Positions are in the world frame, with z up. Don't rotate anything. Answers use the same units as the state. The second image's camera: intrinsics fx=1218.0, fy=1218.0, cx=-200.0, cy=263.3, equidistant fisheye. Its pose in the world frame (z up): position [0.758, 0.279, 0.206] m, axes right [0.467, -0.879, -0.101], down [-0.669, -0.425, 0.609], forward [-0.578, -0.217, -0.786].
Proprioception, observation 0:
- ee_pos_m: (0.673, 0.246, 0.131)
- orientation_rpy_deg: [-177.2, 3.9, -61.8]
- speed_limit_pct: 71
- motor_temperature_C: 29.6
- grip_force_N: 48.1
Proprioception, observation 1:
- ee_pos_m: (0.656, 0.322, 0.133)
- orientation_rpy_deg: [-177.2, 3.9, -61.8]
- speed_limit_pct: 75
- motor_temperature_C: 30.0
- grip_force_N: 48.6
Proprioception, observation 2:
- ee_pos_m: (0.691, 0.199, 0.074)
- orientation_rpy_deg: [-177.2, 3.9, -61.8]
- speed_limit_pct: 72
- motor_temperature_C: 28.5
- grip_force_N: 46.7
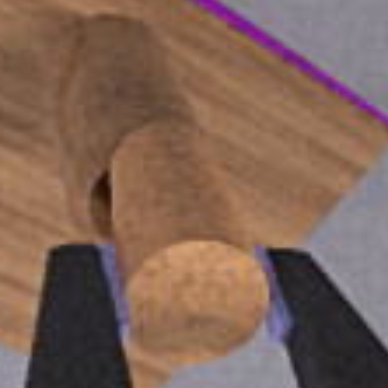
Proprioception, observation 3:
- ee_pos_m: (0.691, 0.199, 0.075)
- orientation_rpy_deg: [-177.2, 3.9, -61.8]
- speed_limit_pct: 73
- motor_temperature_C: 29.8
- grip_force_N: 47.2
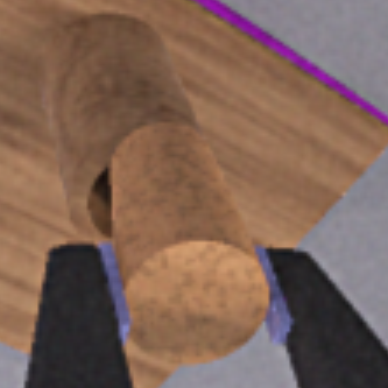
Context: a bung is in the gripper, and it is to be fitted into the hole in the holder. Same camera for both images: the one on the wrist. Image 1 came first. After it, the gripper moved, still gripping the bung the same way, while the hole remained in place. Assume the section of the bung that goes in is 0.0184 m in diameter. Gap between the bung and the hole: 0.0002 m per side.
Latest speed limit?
73%
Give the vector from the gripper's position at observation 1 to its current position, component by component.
(0.035, -0.123, -0.058)
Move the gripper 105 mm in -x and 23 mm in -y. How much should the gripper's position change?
(-0.105, -0.023, 0.000)
